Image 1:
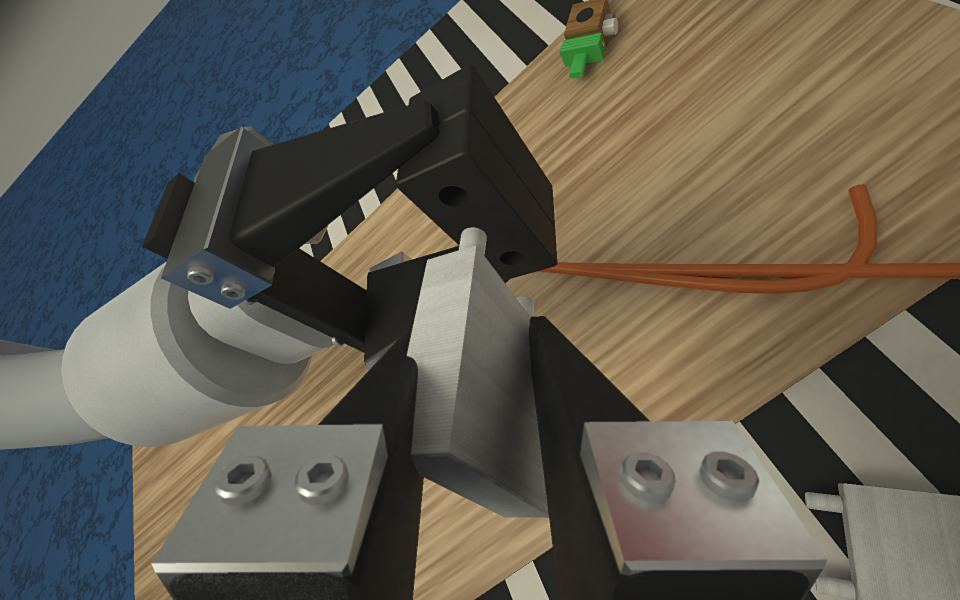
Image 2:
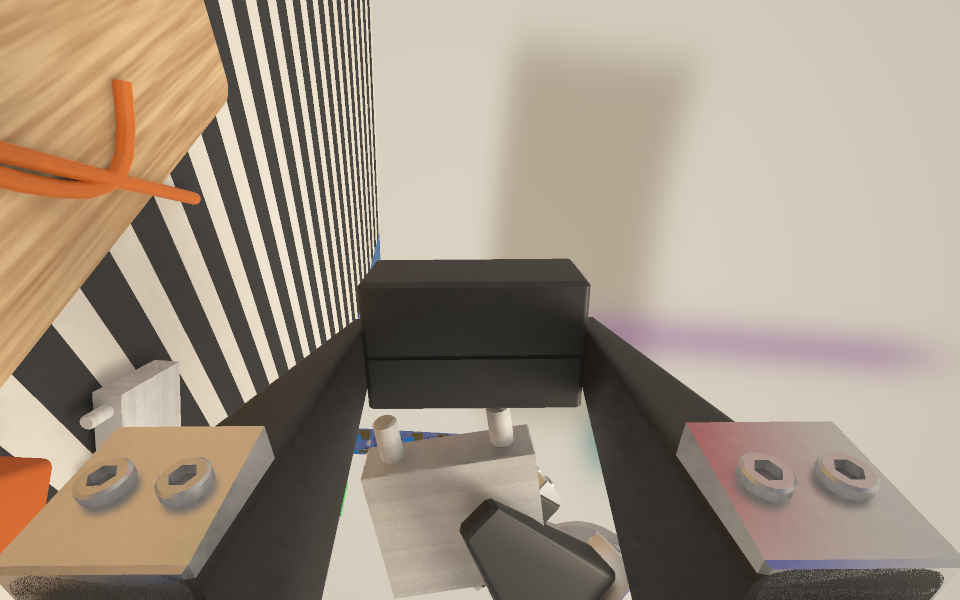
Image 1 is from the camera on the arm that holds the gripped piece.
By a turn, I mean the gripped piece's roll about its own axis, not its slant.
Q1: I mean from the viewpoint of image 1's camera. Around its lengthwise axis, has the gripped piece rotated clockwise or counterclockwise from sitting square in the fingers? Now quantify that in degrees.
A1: Counterclockwise, 28 degrees
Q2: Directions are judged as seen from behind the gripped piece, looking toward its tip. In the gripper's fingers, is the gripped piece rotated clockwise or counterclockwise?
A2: Counterclockwise
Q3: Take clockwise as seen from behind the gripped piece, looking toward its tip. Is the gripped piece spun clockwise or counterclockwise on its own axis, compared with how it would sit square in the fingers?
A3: Counterclockwise
